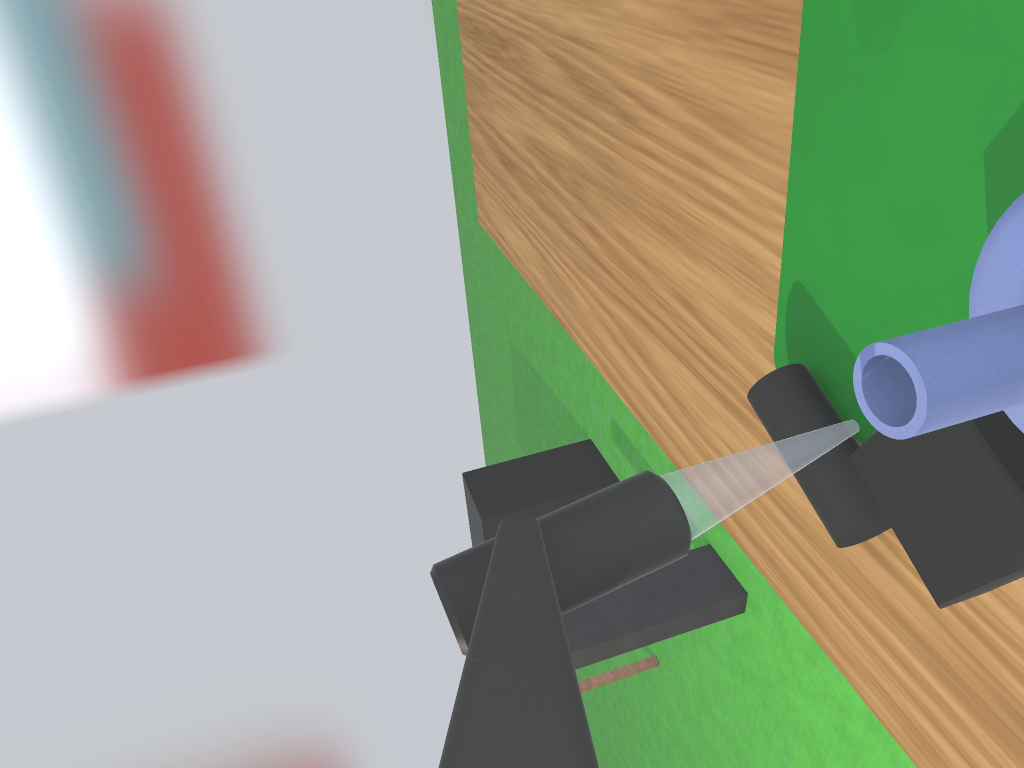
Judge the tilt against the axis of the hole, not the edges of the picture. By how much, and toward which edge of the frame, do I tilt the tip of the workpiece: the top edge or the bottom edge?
7.8° toward the bottom edge
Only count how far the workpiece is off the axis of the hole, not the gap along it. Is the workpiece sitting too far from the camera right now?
Yes
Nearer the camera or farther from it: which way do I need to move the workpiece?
Nearer the camera.
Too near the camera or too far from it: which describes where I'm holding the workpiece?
Too far from it.
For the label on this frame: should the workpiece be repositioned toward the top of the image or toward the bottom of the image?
Top
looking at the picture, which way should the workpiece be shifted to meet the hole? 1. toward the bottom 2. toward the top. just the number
2
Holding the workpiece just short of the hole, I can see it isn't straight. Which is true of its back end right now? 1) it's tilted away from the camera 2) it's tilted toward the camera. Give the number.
1
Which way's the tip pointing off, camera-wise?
Toward the camera.
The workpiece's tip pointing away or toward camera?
toward
